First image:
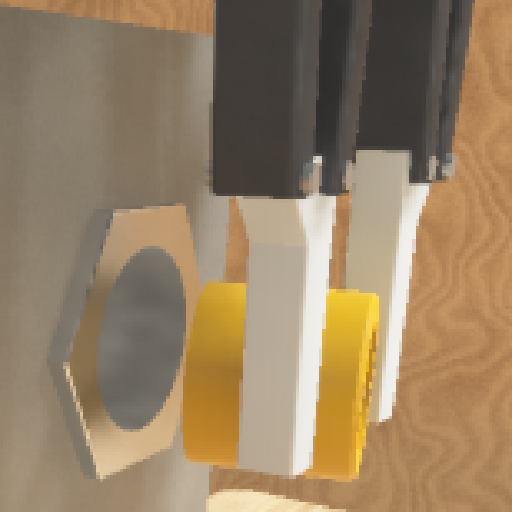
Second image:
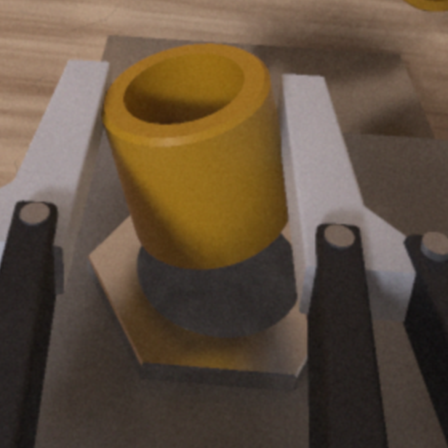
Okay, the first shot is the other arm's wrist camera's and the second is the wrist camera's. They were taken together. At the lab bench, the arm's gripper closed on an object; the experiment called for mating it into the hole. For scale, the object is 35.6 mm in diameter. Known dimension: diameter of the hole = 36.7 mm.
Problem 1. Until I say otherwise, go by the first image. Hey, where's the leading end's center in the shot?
[201, 372]
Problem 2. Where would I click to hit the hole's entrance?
[144, 340]
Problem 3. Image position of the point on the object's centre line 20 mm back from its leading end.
[304, 382]
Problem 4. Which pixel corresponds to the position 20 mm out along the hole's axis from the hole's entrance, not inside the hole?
[237, 353]
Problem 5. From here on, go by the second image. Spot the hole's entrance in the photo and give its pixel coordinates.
[219, 265]
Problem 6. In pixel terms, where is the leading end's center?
[212, 206]
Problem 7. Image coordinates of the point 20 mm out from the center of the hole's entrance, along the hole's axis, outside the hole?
[225, 194]
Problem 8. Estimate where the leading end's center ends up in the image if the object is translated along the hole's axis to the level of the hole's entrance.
[209, 246]
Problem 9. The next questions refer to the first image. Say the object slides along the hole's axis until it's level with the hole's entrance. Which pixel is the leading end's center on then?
[148, 364]
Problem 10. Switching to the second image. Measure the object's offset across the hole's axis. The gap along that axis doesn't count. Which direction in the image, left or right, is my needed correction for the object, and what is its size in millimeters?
Right, 2.6 mm
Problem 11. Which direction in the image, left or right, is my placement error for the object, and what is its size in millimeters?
Left, 2.6 mm
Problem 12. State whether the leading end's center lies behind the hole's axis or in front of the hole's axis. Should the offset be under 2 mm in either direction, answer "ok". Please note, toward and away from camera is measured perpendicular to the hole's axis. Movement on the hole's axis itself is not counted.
Behind
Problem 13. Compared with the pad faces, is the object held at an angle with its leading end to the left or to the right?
Right
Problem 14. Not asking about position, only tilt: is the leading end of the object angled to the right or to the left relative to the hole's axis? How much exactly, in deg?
14° right
